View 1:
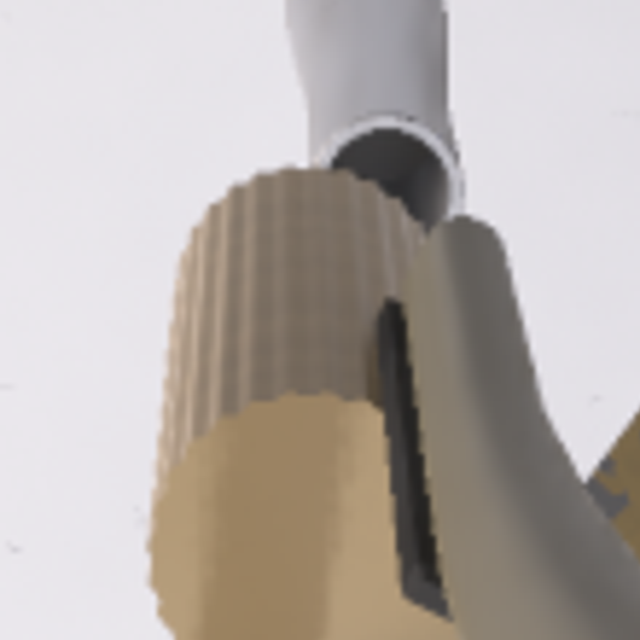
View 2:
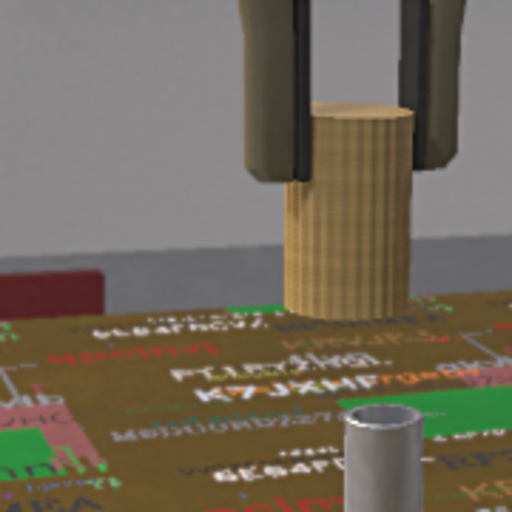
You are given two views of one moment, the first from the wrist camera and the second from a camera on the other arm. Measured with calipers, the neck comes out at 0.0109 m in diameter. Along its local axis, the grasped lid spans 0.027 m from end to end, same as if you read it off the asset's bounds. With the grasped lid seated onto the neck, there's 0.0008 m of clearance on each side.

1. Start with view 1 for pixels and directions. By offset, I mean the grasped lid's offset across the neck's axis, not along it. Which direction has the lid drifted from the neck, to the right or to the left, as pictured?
It has drifted to the left.
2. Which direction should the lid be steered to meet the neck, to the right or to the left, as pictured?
It should be steered to the right.
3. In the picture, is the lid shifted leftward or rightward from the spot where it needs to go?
It's shifted leftward.
